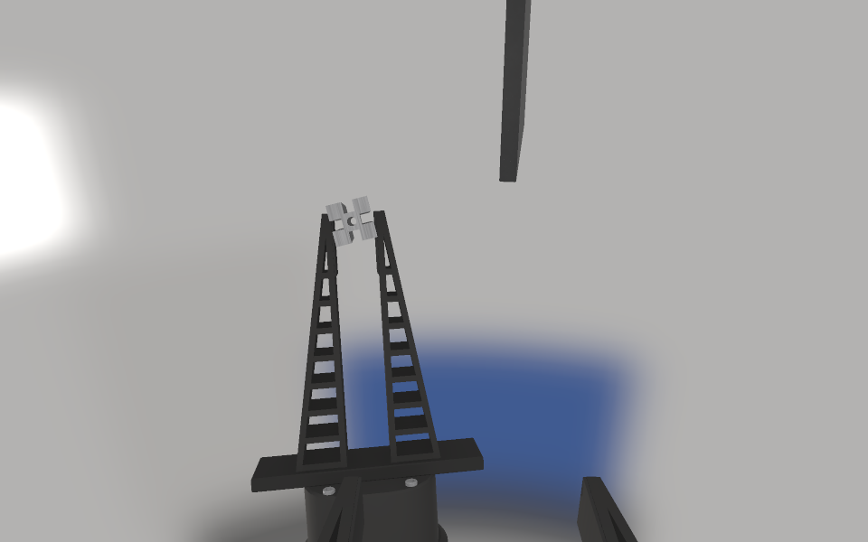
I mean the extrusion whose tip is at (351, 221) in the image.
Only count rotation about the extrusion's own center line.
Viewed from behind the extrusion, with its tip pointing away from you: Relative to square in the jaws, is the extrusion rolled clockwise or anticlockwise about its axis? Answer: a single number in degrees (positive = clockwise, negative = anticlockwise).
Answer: 11
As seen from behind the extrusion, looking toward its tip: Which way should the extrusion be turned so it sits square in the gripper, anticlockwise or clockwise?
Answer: Anticlockwise
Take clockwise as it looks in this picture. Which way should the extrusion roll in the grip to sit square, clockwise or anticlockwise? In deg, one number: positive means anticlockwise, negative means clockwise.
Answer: -11
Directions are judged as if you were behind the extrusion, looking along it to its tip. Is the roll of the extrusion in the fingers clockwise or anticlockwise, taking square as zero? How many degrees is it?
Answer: Clockwise, 11 degrees
